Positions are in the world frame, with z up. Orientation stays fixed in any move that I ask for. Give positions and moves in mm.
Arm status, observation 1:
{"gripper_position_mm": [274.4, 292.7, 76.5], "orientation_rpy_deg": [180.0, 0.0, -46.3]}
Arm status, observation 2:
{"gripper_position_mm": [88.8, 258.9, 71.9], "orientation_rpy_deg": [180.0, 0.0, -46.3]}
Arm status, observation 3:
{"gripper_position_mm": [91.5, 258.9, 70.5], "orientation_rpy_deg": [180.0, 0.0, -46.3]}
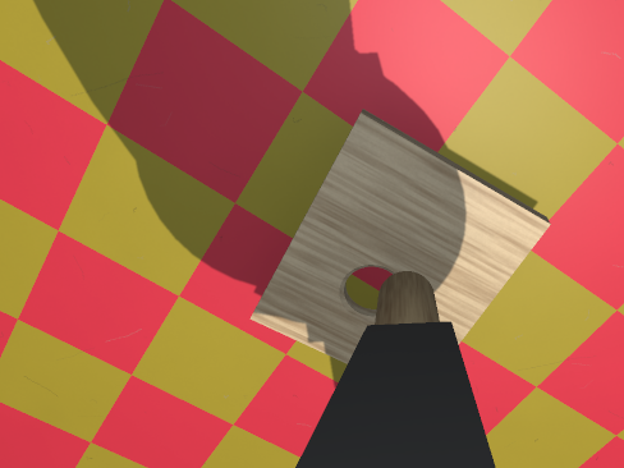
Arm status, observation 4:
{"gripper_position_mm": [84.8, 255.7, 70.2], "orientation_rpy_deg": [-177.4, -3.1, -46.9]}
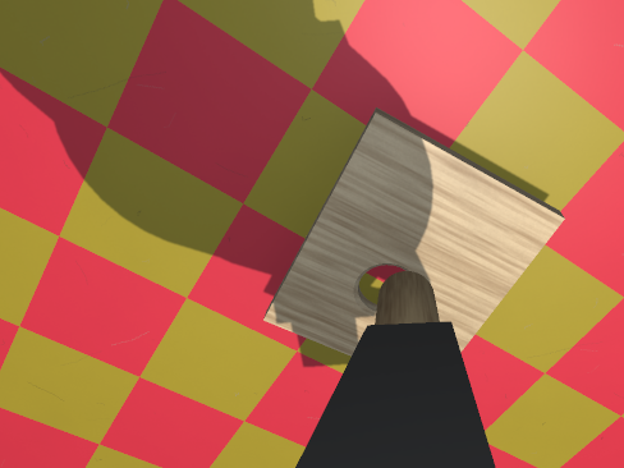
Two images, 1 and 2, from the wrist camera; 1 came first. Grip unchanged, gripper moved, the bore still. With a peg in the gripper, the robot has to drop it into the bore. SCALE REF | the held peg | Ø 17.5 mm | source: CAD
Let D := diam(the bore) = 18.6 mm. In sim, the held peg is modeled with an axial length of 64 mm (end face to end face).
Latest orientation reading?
[-177.4, -3.1, -46.9]

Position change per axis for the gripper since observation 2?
[-4.0, -3.2, -1.7]
